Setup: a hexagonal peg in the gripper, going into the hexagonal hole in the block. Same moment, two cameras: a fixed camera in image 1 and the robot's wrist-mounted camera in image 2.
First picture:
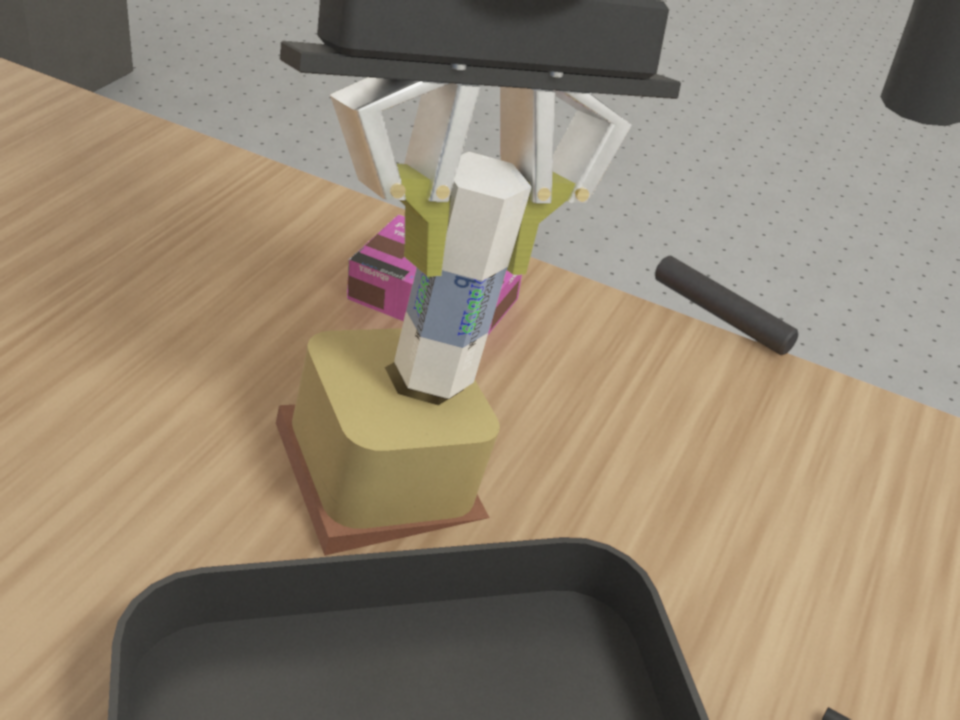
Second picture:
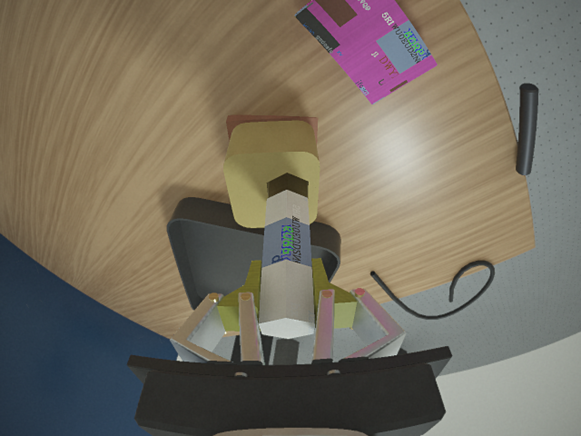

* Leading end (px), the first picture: [433, 371]
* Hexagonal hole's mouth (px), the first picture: [424, 378]
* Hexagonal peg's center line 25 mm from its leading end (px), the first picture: [448, 316]
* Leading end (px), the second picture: [287, 206]
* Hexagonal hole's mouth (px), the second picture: [287, 190]
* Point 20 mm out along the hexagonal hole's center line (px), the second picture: [288, 213]
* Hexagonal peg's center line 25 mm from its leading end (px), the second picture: [287, 237]
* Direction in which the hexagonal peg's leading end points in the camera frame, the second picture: [0.00, -0.74, 0.67]
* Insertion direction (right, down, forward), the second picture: [-0.02, -0.74, 0.67]
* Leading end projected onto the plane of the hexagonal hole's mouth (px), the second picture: [287, 197]
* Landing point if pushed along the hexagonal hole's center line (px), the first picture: [428, 389]
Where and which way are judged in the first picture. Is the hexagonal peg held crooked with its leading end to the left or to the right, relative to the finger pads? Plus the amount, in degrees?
1° right
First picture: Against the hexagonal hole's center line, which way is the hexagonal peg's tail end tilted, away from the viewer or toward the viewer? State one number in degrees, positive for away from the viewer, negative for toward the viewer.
-1
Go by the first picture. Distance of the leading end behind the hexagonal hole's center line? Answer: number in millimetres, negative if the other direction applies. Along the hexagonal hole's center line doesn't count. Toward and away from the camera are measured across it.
-6
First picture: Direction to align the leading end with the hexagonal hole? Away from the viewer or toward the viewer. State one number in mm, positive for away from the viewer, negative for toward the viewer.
6
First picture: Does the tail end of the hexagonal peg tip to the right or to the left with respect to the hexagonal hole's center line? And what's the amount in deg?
1° left
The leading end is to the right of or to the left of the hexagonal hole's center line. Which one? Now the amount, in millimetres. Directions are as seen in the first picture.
3 mm right
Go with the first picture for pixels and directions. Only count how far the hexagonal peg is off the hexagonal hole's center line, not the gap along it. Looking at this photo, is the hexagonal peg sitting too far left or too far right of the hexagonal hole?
It's sitting too far right.
